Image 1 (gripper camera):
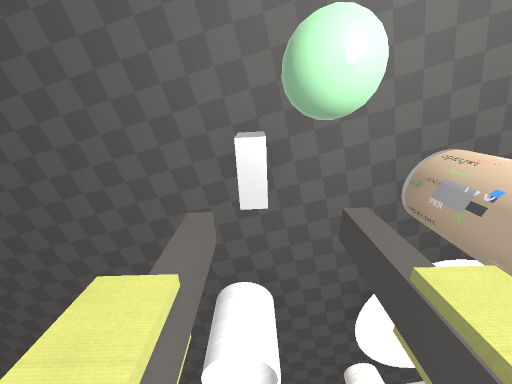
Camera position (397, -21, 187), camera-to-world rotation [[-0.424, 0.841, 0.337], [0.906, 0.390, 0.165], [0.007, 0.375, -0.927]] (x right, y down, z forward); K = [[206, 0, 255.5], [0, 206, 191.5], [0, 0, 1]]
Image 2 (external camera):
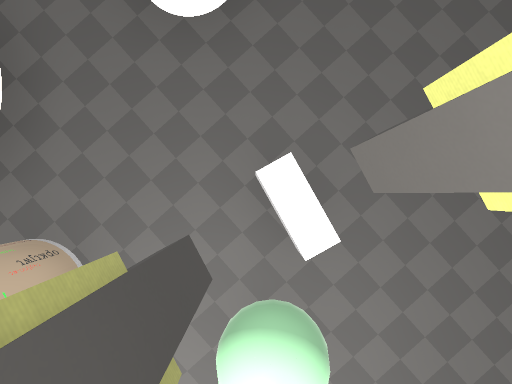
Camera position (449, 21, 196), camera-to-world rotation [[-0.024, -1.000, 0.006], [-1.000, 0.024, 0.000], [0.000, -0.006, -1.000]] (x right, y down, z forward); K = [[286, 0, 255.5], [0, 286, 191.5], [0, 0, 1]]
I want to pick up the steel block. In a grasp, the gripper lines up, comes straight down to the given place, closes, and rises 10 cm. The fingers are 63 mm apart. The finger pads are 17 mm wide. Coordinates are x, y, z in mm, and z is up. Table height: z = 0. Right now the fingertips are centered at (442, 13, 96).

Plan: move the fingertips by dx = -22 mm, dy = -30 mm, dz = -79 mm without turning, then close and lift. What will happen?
It's held firmly, and lifts cleanly.

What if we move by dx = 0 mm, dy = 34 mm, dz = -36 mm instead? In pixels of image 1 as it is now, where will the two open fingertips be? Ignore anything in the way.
(270, 216) and (360, 213)

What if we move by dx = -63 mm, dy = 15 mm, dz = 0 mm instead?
(303, 121) and (454, 116)

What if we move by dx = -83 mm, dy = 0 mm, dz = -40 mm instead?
(281, 69) and (396, 66)
